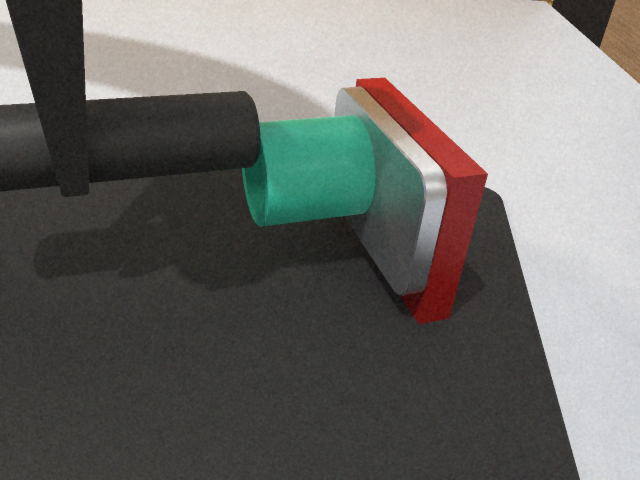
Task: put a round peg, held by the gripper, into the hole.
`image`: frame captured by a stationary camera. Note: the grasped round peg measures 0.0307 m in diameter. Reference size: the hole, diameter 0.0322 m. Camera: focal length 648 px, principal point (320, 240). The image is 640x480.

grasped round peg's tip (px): (251, 129)
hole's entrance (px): (253, 175)
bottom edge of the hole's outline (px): (257, 213)
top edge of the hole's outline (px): (249, 136)
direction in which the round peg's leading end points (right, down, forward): [0.94, -0.13, 0.32]

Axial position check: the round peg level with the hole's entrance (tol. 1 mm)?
yes
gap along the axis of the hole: 0 mm
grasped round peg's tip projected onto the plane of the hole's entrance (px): (252, 129)

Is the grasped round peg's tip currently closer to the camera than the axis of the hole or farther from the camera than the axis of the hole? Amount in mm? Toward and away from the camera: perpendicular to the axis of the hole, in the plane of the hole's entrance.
closer, 5 mm

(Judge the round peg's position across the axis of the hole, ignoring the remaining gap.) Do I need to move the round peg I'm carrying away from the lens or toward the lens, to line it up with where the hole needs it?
I need to move it away from the lens.

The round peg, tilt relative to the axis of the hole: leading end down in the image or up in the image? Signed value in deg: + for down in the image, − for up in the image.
0
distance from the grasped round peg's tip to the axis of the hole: 19 mm
